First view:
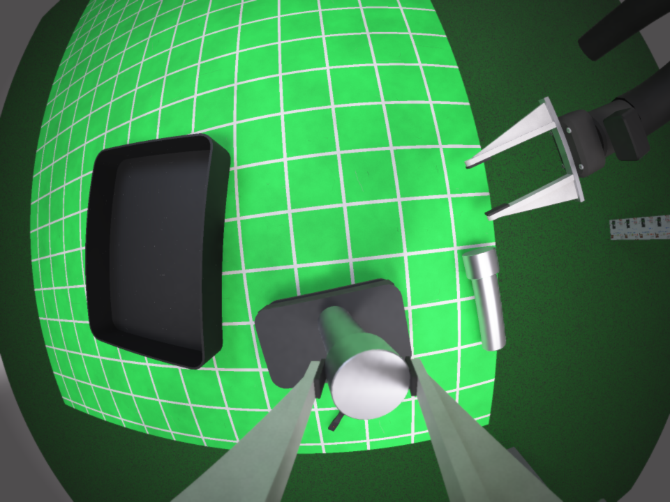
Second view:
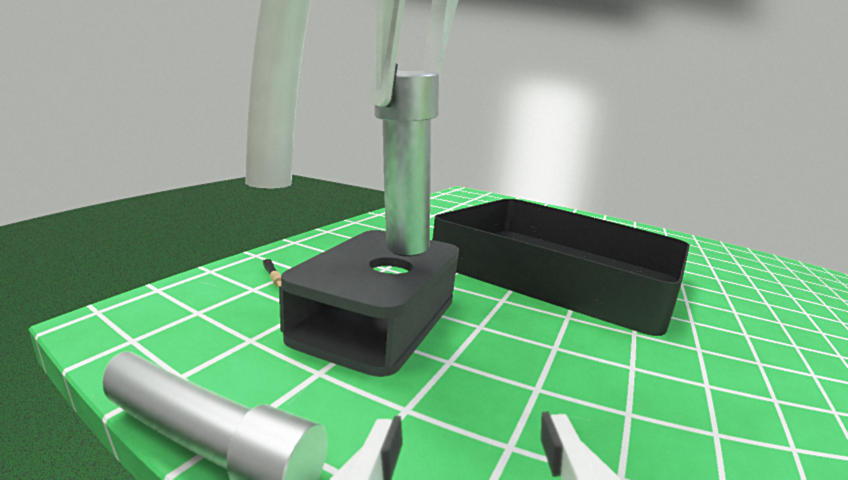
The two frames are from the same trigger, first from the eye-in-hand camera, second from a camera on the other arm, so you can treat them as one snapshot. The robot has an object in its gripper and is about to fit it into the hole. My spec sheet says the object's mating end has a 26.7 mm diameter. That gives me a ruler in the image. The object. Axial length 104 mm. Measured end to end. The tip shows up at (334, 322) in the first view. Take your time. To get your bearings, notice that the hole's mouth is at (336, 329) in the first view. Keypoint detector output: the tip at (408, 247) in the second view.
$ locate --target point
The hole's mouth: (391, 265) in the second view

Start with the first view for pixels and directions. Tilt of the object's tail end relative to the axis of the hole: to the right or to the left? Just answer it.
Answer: right

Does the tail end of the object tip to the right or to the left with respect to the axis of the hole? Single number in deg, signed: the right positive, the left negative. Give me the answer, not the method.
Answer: 10

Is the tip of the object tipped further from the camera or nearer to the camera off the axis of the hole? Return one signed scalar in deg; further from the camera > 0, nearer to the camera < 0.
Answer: 1

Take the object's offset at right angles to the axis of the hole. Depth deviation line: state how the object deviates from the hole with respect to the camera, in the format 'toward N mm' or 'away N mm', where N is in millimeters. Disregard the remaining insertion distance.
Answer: toward 10.7 mm

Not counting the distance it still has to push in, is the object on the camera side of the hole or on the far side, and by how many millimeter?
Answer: On the camera side, 10.7 mm.
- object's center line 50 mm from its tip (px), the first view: (347, 344)
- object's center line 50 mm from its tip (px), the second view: (407, 169)
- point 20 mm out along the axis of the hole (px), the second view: (393, 234)
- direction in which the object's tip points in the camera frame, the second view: [0.00, 0.90, 0.43]
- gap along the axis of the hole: 14.0 mm
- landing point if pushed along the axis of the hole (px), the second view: (406, 269)
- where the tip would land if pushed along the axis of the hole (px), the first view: (334, 317)

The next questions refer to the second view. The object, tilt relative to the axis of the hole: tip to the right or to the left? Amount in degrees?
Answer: right, 6 degrees
